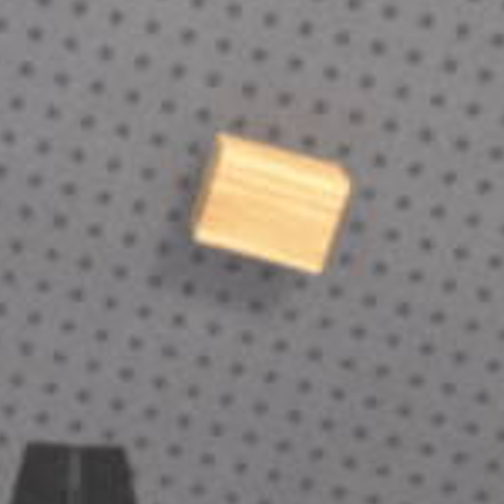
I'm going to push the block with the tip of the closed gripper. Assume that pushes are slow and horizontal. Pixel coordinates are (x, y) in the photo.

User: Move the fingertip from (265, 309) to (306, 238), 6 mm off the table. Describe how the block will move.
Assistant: It slides, and turns counterclockwise by about 25° (seen from above).
